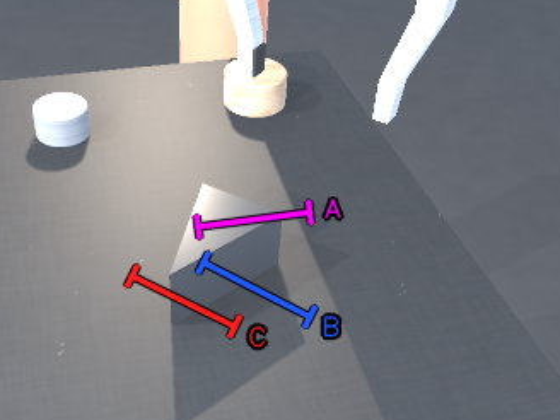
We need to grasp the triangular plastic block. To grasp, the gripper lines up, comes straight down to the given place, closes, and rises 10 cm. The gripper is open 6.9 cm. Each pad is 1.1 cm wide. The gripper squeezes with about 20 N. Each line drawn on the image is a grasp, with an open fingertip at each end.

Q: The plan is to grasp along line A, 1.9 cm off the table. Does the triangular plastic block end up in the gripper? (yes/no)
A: no
